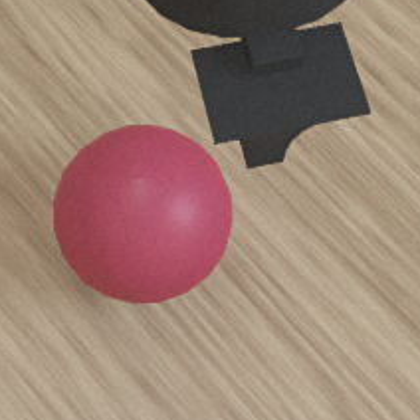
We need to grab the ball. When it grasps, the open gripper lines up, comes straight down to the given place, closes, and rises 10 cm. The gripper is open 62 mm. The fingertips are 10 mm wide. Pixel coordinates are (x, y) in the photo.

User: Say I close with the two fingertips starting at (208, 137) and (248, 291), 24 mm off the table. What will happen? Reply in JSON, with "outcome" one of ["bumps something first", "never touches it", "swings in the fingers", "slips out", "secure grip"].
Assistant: {"outcome": "slips out"}
